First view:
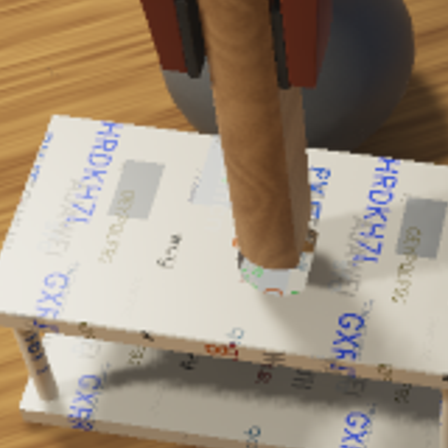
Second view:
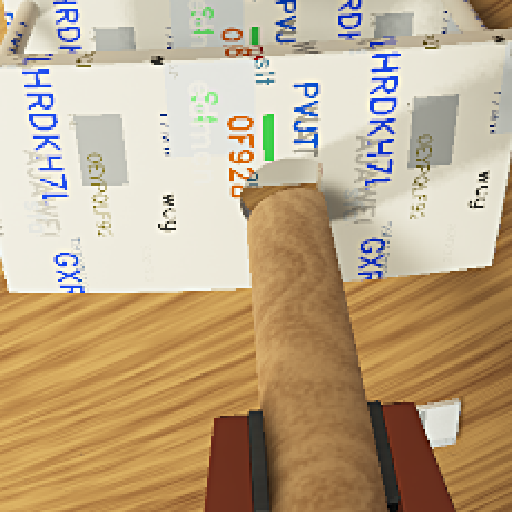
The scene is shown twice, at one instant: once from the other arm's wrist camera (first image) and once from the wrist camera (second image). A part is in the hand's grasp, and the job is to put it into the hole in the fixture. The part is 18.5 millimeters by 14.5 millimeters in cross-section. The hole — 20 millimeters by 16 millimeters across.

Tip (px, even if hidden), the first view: (281, 238)
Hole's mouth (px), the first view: (283, 258)
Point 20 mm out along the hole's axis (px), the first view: (276, 194)
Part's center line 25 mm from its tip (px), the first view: (270, 154)
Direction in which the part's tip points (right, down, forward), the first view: [0.00, 0.48, 0.88]
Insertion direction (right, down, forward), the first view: [-0.01, 0.47, 0.88]
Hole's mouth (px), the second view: (290, 198)
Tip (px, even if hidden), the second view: (294, 224)
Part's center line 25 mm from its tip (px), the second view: (308, 315)
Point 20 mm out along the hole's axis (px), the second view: (301, 265)
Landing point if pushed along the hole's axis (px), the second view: (291, 201)
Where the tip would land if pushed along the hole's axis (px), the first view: (283, 260)
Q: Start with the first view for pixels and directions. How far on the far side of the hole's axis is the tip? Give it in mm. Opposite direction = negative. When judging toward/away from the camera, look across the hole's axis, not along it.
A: -0.7
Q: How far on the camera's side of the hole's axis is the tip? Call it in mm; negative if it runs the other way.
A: 0.7
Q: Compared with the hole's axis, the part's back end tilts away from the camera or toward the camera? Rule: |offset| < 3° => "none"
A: none
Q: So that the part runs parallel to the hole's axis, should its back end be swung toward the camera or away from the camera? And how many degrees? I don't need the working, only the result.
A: 0.2° toward
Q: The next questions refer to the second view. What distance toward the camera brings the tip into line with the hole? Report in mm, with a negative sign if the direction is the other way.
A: 0.7
